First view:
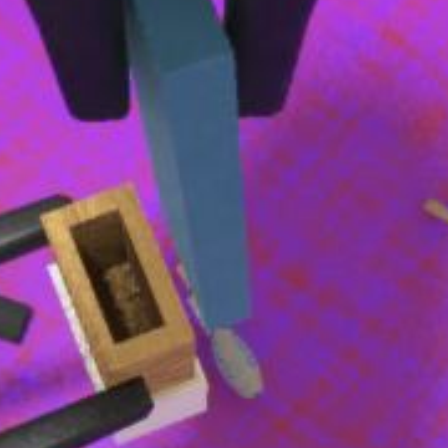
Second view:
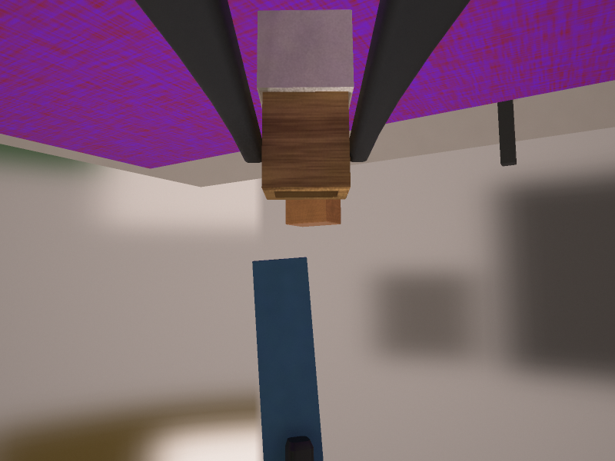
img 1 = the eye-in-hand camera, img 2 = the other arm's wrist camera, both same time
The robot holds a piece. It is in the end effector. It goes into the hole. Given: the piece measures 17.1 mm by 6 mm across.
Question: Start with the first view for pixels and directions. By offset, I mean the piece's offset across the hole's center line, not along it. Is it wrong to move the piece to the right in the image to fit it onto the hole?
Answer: Yes
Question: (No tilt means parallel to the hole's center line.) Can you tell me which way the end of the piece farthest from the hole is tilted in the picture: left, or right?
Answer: Left
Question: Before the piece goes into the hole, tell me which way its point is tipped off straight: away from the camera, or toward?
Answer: Toward
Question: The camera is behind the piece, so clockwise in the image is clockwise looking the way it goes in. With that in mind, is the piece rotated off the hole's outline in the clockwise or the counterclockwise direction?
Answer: It's rotated off in the clockwise direction.
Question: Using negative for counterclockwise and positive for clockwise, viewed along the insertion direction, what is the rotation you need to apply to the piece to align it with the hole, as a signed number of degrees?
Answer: -2°
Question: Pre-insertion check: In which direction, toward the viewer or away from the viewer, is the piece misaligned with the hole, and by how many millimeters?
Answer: Toward the viewer, 5.3 mm
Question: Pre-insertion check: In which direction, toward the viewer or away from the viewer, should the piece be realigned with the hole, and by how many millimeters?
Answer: Away from the viewer, 5.3 mm
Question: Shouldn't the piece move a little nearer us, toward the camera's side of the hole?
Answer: No
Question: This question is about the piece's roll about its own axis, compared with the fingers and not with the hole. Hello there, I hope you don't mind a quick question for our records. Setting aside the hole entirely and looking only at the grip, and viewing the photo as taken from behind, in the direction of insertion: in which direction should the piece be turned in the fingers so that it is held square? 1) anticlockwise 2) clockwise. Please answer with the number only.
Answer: 2
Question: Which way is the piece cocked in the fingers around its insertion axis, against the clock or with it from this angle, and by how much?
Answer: Against the clock, 18°
